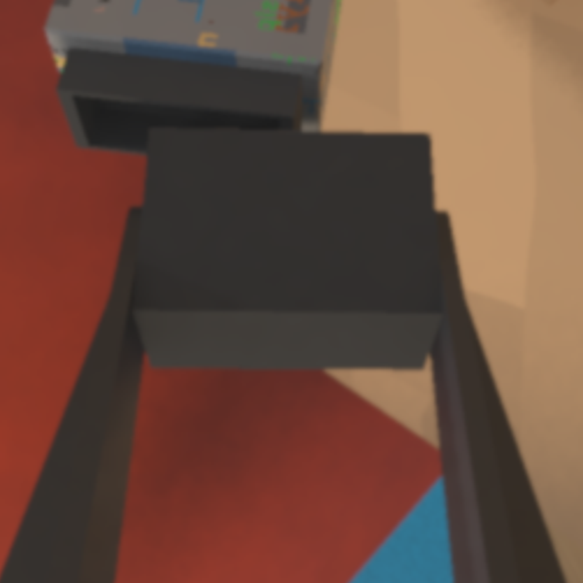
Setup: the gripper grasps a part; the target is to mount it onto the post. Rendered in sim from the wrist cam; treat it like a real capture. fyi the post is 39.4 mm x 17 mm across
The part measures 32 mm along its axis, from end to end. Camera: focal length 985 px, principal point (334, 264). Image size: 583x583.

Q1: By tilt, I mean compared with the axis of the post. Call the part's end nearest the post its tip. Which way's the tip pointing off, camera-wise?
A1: Away from the camera.
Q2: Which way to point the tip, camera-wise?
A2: Toward the camera.
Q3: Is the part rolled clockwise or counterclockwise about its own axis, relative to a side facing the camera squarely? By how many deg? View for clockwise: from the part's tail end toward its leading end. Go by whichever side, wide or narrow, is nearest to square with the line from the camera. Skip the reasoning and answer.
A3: 0 deg
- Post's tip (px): (180, 133)
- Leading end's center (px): (290, 167)
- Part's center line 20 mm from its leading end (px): (289, 273)
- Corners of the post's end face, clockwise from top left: (55, 89), (294, 117), (294, 173), (76, 147)
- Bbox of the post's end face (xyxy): [55, 89, 294, 173]
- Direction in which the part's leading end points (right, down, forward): [-0.01, -0.89, 0.46]
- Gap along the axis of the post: 0.0038 m
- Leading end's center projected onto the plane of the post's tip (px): (293, 149)
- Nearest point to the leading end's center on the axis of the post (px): (175, 151)
